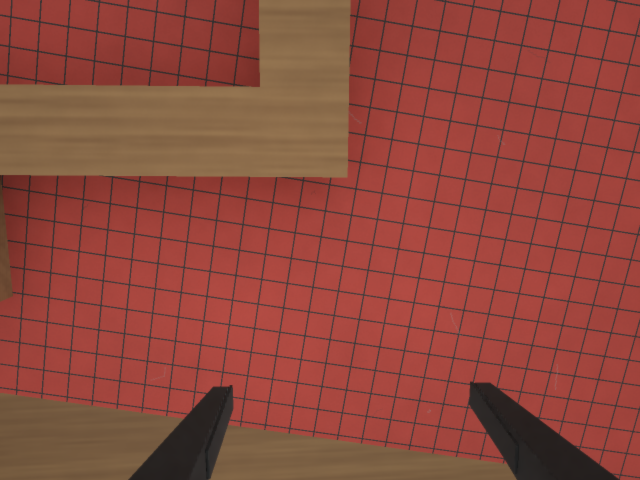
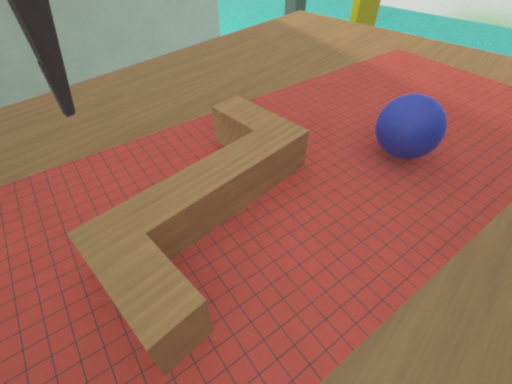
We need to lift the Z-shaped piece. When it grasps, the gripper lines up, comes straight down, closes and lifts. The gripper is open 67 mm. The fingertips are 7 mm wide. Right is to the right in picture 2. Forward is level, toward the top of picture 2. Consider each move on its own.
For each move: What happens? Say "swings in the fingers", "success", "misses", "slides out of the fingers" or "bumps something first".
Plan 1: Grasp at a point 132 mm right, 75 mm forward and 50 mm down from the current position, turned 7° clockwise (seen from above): success
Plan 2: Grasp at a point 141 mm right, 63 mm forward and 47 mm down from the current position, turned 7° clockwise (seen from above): success
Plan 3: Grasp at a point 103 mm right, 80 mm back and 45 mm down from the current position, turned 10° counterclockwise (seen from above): success
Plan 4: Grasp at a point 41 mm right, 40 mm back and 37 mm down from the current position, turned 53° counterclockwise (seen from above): slides out of the fingers
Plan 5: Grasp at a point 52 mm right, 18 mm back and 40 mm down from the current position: misses
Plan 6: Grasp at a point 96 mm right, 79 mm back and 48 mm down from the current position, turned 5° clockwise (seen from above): success
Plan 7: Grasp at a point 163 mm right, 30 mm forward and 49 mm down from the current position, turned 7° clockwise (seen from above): bumps something first
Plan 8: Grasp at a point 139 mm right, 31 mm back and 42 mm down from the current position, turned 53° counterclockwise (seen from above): bumps something first
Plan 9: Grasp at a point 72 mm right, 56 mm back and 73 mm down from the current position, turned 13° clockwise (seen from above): bumps something first
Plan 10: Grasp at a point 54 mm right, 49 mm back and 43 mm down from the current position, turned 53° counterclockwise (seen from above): slides out of the fingers
